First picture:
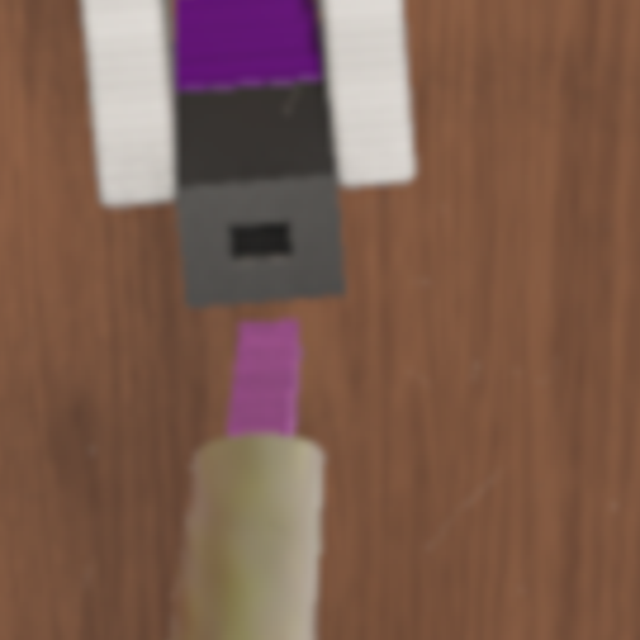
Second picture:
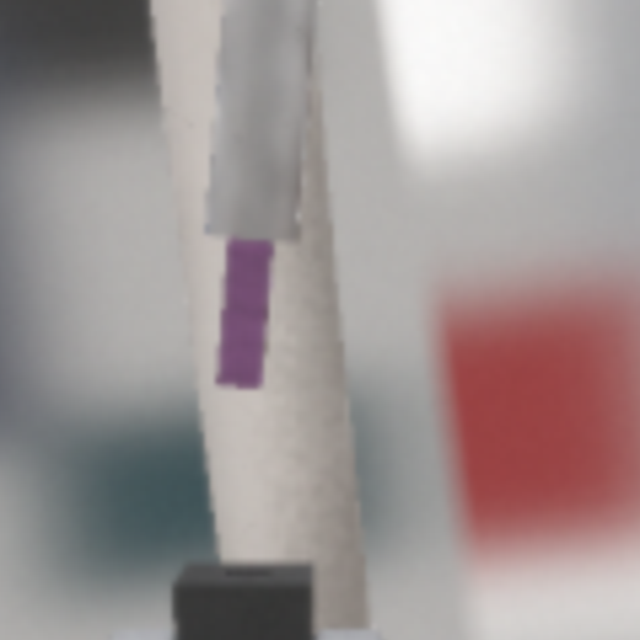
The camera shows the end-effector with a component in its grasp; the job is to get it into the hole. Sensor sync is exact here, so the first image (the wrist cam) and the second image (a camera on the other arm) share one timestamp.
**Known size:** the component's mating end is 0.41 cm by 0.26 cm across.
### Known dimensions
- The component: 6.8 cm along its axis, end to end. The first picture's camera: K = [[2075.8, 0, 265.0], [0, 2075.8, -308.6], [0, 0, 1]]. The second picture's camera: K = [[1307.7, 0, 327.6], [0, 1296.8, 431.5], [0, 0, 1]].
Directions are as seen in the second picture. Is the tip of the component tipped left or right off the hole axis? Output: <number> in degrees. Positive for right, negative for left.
-5
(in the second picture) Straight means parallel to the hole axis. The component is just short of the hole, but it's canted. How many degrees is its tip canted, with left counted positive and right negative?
+5°
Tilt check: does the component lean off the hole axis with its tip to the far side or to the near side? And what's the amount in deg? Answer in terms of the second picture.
far side, 5 deg
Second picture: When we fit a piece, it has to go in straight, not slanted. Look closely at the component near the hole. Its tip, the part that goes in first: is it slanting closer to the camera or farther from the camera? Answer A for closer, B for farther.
B
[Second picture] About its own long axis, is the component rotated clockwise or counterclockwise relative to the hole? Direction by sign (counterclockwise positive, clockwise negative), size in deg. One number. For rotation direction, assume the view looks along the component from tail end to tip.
0
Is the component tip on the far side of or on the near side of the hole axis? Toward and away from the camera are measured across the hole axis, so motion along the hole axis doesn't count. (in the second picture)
near side
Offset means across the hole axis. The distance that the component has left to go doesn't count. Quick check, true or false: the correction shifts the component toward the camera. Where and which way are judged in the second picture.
False
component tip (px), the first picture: (270, 336)
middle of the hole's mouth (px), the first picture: (261, 242)
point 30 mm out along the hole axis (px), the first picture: (277, 508)
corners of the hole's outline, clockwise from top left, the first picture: (230, 228), (288, 223), (291, 256), (233, 261)
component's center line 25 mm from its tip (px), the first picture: (246, 577)
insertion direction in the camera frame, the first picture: [-0.04, -0.35, 0.94]
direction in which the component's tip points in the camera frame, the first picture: [0.06, -0.28, 0.96]
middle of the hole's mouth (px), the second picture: (247, 573)
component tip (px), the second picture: (239, 386)
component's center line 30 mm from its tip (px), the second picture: (266, 55)
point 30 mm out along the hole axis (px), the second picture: (246, 264)
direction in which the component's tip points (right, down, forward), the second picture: [-0.09, 0.99, 0.14]
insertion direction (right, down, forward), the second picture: [0.00, 1.00, 0.07]
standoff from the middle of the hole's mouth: 18.4 mm
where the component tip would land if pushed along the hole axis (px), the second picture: (240, 582)
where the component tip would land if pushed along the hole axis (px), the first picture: (261, 189)
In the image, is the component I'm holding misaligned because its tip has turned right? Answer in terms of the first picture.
Yes
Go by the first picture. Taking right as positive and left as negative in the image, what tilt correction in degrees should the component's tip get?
-5°
